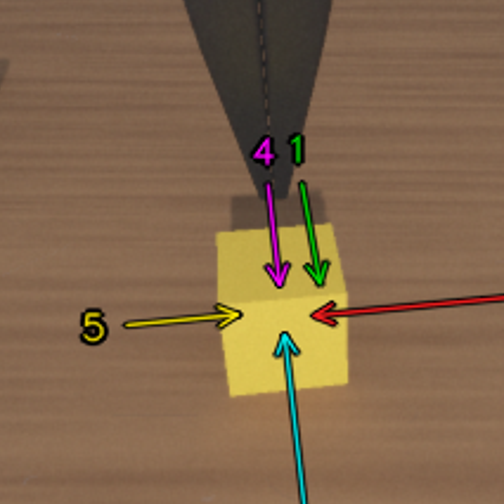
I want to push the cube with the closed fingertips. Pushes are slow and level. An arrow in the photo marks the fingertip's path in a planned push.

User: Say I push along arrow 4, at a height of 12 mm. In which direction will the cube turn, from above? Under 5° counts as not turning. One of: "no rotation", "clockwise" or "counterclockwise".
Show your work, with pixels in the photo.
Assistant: The push goes from (268, 184) to (279, 284).
In the photo, it goes mostly down.
The center of mass is at (282, 308).
The push's line passes through the center of mass.
Pushing down, through the center of mass, slides it with almost no turn.
Answer: no rotation
